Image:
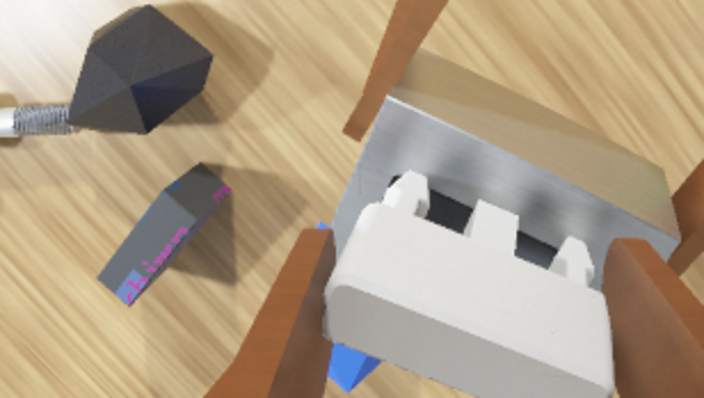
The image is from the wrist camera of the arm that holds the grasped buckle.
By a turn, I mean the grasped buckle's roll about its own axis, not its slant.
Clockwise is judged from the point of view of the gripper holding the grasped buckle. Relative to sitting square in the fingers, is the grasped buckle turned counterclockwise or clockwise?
Clockwise
